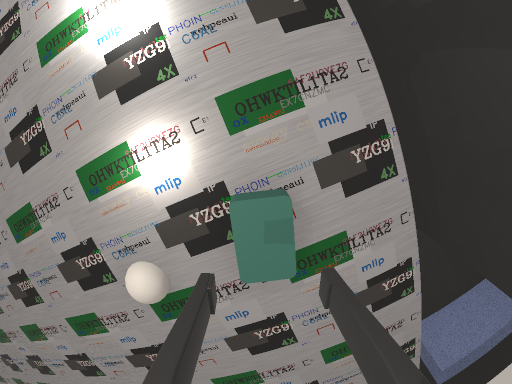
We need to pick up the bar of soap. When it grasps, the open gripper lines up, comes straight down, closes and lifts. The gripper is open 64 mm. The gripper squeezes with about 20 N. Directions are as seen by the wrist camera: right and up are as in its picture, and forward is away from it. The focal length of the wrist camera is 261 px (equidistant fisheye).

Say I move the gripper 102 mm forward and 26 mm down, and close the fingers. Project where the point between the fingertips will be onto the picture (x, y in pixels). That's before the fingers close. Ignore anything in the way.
(263, 274)

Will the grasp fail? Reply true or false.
false

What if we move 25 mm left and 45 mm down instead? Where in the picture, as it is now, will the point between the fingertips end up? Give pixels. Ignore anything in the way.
(230, 345)

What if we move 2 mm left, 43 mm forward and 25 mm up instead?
(263, 233)

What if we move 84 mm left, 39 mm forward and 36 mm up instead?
(156, 218)

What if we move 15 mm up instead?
(268, 261)

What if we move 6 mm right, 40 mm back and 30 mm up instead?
(287, 251)

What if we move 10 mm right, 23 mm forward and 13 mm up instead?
(282, 255)

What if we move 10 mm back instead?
(269, 291)
